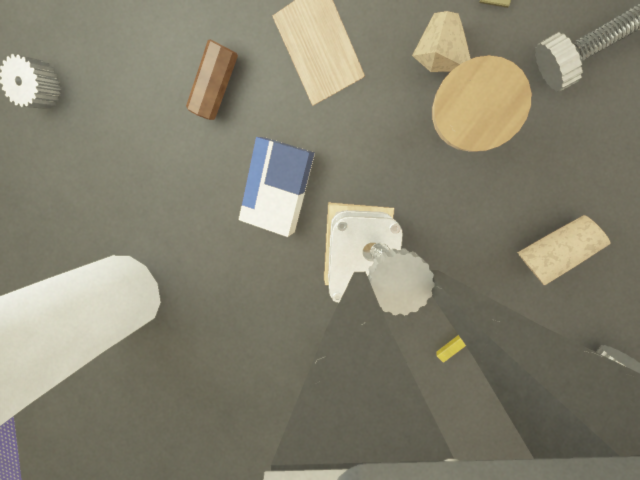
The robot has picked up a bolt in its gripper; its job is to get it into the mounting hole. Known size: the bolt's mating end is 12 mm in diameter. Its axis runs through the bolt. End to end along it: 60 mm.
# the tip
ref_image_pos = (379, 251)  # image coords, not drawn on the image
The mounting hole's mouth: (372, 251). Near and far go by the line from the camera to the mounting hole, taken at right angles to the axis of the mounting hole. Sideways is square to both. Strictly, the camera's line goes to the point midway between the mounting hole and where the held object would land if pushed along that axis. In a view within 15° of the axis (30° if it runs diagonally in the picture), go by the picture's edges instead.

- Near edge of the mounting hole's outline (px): (367, 243)
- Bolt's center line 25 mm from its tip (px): (387, 263)
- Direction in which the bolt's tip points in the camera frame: [0.00, -0.21, 0.98]
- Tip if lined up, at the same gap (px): (374, 255)
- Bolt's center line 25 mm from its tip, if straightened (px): (387, 265)
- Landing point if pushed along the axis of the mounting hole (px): (377, 248)
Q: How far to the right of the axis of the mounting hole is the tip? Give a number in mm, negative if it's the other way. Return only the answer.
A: 4.1
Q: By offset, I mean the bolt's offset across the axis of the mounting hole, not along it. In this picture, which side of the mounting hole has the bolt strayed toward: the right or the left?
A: It has strayed toward the right.
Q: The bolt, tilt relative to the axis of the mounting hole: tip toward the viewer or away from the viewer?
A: Away
